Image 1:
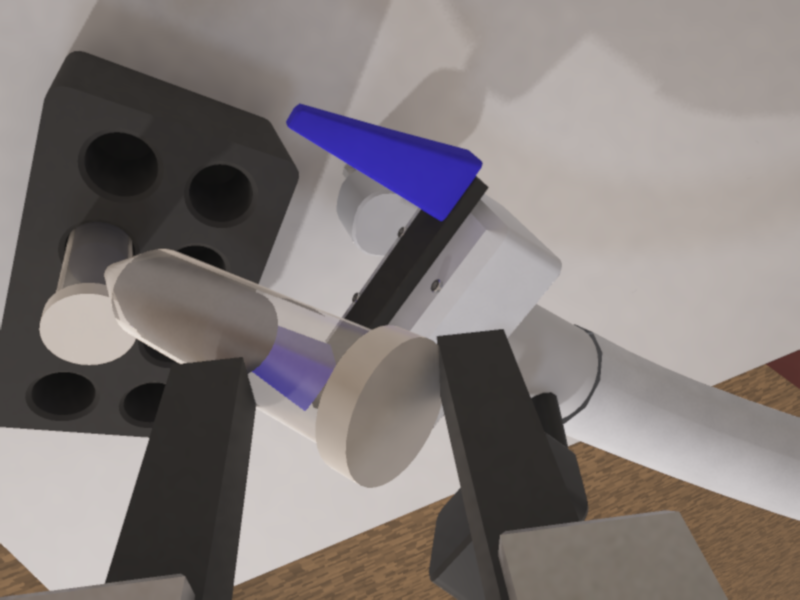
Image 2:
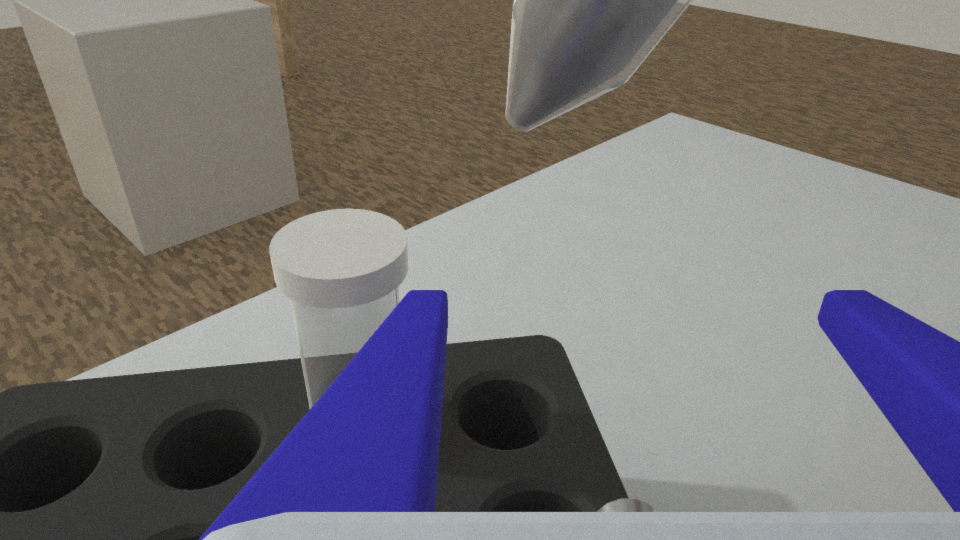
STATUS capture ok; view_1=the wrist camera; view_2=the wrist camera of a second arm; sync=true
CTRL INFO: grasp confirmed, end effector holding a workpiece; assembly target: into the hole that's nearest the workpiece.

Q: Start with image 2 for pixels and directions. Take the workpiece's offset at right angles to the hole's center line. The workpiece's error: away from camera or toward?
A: Toward the camera.
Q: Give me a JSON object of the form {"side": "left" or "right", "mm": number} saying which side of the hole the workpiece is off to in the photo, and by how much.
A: {"side": "left", "mm": 0.7}
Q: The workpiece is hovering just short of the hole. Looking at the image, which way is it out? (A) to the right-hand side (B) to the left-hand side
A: B
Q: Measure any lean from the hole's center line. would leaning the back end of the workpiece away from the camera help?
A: yes
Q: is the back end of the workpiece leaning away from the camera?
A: no
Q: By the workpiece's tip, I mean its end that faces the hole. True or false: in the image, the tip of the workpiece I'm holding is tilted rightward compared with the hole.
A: False
